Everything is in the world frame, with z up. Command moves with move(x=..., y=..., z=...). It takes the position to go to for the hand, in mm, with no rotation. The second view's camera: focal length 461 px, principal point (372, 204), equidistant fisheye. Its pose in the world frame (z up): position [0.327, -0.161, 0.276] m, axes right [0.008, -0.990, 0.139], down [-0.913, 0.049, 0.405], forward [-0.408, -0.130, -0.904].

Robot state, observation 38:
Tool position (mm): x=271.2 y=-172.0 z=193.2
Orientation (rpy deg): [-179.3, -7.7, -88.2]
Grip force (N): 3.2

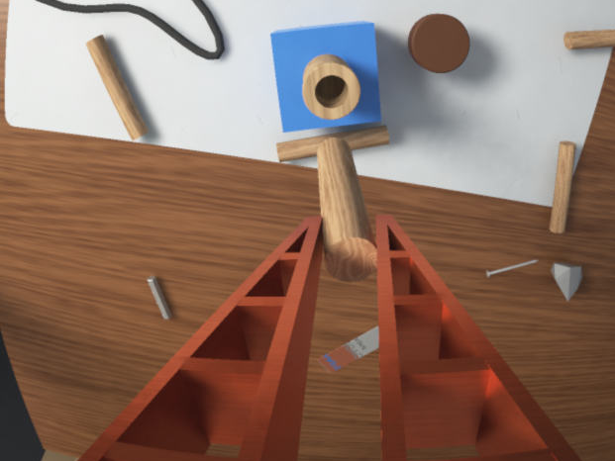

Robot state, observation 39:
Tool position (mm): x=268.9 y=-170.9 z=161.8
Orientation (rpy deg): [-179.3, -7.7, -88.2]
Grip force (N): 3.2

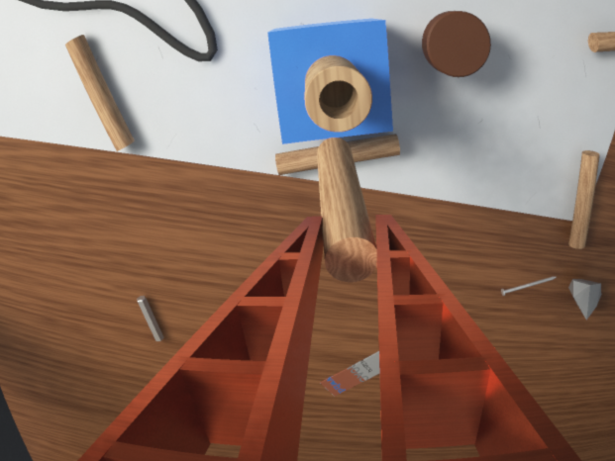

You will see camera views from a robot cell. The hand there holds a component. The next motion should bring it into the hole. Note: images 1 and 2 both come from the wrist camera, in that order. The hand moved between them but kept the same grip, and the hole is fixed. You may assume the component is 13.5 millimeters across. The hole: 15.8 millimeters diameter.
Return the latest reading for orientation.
[-179.3, -7.7, -88.2]
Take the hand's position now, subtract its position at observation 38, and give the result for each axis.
x=-2.3 y=1.1 z=-31.4
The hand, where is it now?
x=268.9 y=-170.9 z=161.8
